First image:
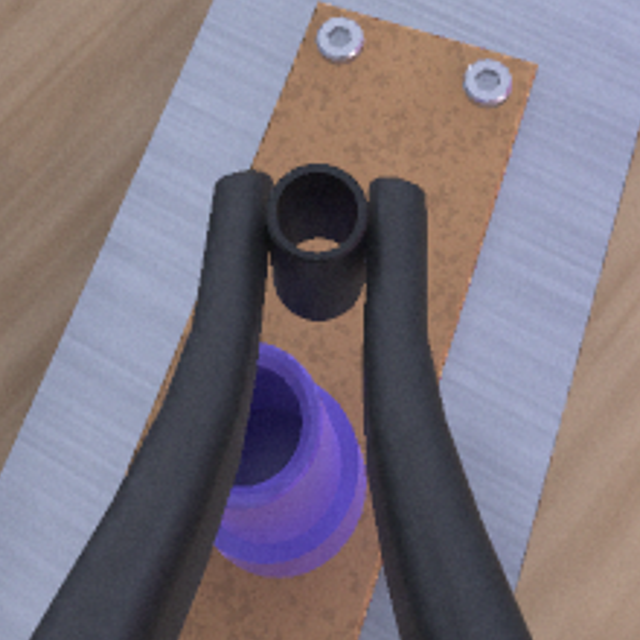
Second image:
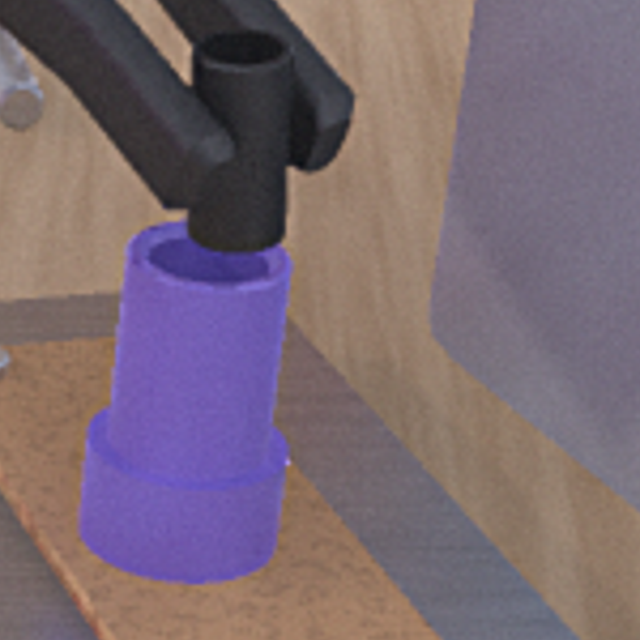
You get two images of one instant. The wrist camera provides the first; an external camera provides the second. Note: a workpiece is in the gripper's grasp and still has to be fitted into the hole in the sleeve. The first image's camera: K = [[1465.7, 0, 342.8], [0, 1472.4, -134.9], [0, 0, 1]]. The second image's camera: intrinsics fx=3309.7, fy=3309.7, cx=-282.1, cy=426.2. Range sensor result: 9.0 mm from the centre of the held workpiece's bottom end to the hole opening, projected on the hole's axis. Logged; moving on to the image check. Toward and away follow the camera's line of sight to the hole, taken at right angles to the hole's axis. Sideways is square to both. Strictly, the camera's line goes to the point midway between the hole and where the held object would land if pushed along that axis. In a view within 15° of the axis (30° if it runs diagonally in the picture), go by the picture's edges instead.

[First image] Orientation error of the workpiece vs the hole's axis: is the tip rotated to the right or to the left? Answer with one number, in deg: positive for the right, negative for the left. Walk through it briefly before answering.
Tip at (318, 274)
10 mm back along its center line: (317, 242)
If it were straight, that would be at (308, 241)
The difference has a component of 8.4 px to the right
At about 10.8 px/mm, that's 8.4 / 10.8 = 0.8 mm
Its top leans asin(0.8 / 10) = 5° that way, so its tip points to the left
=> -5
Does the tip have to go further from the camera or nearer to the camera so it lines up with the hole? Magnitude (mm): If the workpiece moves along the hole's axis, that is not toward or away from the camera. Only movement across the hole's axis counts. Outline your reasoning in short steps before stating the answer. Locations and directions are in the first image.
The first image: tip at (318, 274), hole at (242, 422)
The second image: tip at (236, 231), hole at (209, 253)
Let g be the gap along the axis, d the offset away from the first image's camera, and s the offset to the right in the first image
s ≈ 12.8 mm
In the first image it looks 7.1 mm out along the axis: 0.26 g + 0.95 d - 0.15 s = 7.1
In the second image it looks 2.3 mm out along the axis: 0.91 g - 0.14 d - 0.39 s = 2.3
Solving: g = 9.1 mm, d = 7.0 mm
=> 7.0 mm nearer
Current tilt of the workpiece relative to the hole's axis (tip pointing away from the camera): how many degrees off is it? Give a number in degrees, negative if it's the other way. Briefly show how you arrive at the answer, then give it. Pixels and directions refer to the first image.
If it were straight, the workpiece would be seen about 19° from end-on
It's seen about 17° from end-on
Its top leans 19 - 17 = 2° nearer to the camera, so its tip points further from the camera
=> 2
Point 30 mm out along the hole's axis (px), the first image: (190, 339)
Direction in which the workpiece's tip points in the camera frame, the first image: [-0.01, 0.54, 0.84]
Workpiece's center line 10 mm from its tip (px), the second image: (239, 132)
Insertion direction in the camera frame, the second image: [-0.04, 0.88, 0.47]
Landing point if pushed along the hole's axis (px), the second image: (225, 318)
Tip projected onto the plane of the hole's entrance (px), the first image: (327, 301)
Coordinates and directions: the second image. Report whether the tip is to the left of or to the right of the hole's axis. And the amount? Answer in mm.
2.2 mm right
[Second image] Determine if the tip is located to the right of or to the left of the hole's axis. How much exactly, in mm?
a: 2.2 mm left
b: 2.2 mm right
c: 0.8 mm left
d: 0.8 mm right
b
